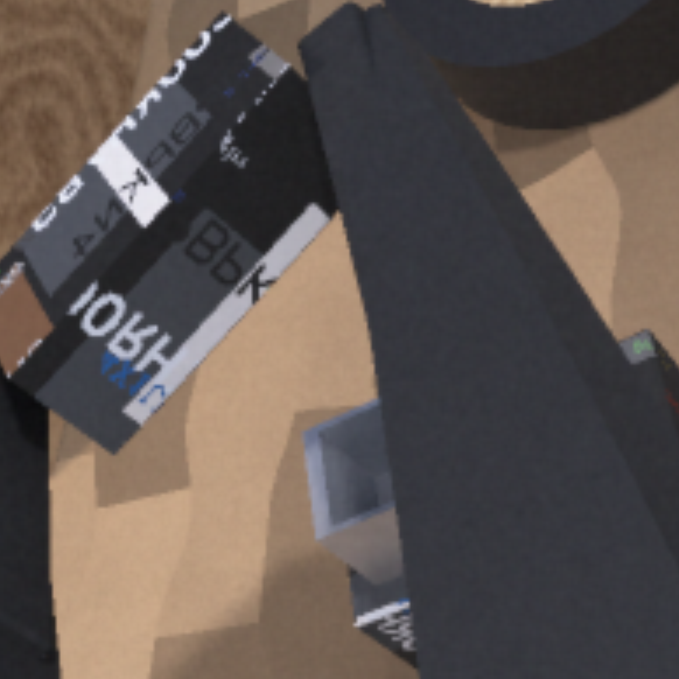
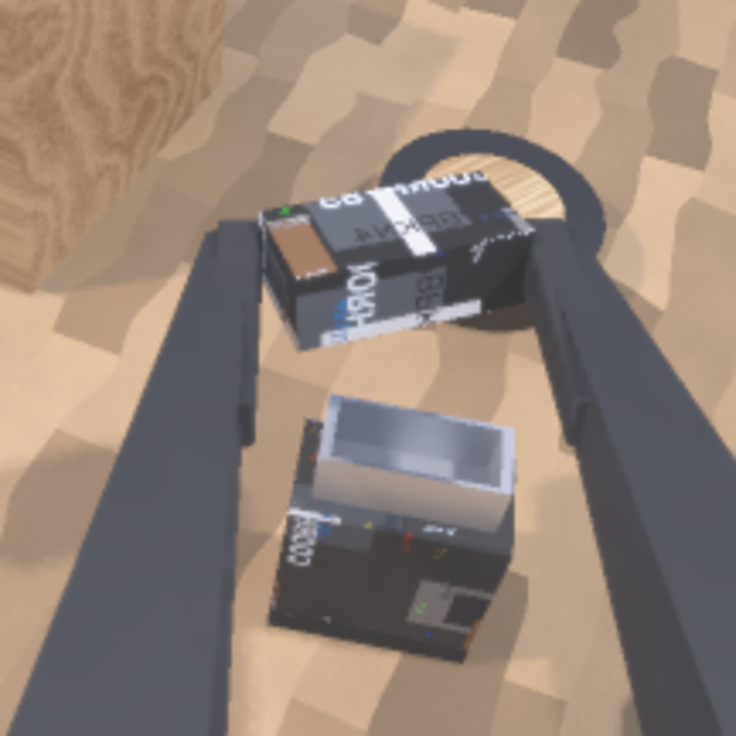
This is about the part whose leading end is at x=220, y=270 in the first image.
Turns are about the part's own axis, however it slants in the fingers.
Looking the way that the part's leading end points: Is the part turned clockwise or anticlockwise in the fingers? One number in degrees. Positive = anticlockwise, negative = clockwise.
+18
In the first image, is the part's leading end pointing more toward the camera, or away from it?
away
